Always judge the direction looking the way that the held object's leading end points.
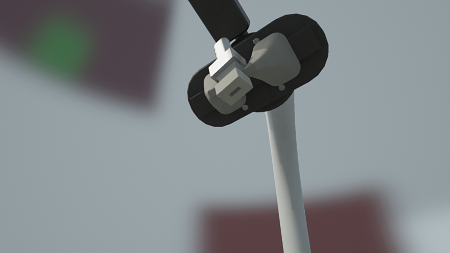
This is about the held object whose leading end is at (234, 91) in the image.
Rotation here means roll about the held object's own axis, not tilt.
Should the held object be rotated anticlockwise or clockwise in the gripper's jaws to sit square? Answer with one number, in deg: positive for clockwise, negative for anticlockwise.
-9
